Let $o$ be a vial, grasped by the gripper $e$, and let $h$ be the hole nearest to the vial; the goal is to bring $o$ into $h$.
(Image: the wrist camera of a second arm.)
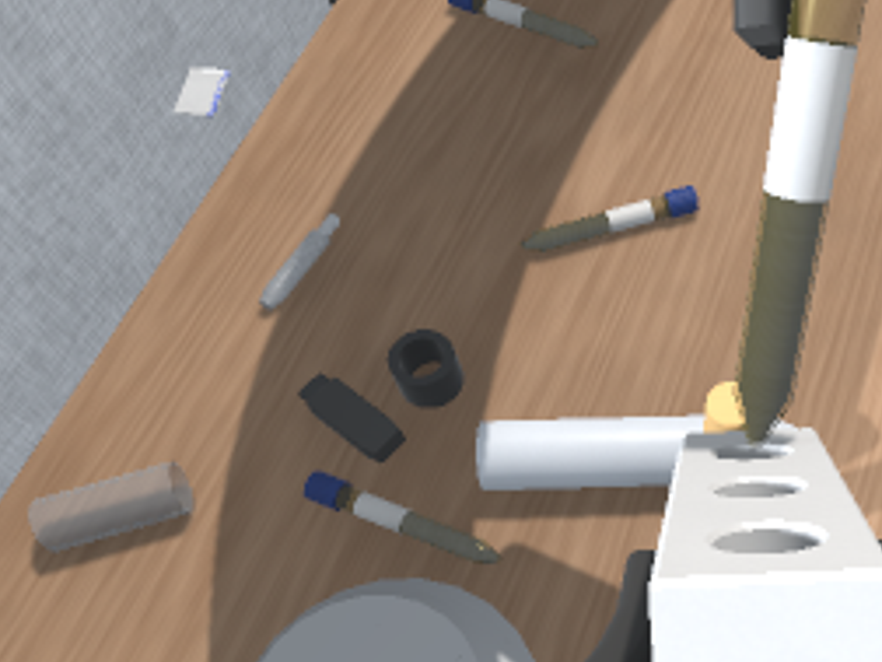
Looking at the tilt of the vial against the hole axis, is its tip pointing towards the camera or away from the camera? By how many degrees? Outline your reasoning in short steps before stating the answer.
If it were straight, the vial would be seen about 80° from end-on
It's seen about 64° from end-on
Its back end leans 80 - 64 = 16° towards the camera, so its tip points away from the camera
=> away, 16°
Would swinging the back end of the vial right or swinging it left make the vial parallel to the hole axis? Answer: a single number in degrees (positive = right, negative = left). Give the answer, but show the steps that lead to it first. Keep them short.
Tip at [755, 444]
50 mm back along its center line: [810, 110]
If it were straight, that would be at [741, 107]
The difference has a component of 65.5 px right
At about 7.17 px/mm, that's 65.5 / 7.17 = 9.1 mm
Its back end leans asin(9.1 / 50) = 10° that way, so its tip points left
=> -10
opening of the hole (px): [751, 451]
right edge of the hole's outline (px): [789, 449]
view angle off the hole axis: 79°
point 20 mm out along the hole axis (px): [746, 320]
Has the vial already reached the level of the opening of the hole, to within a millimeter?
yes
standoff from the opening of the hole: 0.5 mm
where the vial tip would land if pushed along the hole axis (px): [755, 447]
